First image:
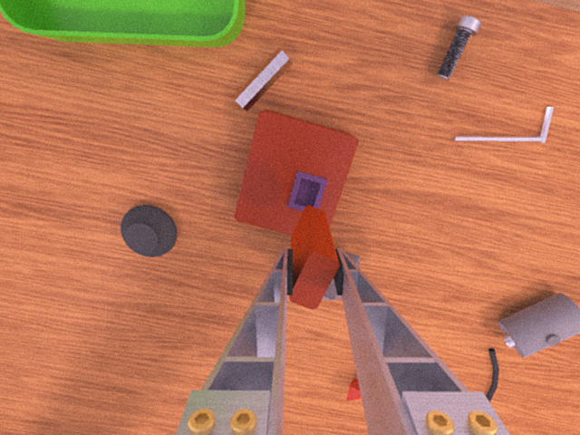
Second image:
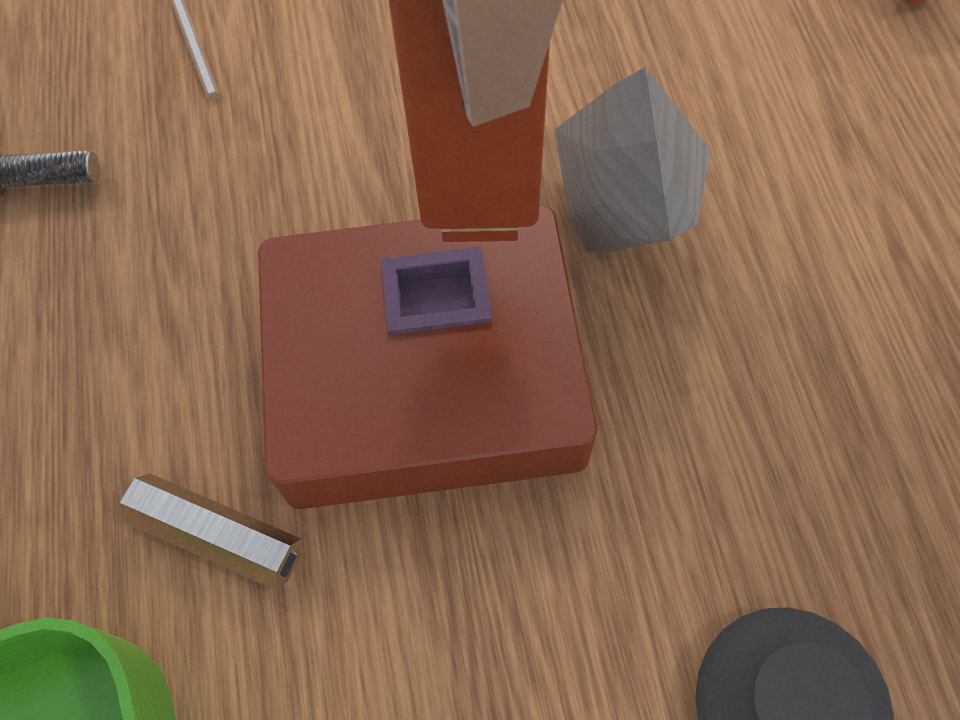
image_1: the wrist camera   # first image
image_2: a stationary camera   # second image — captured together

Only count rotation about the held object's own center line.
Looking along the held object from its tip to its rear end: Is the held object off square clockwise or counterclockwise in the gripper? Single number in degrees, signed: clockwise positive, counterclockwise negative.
-23

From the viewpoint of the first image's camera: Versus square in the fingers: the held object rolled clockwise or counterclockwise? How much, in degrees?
clockwise, 23 degrees

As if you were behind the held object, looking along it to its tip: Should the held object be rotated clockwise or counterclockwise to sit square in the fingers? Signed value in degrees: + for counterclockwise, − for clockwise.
23

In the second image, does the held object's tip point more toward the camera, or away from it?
away
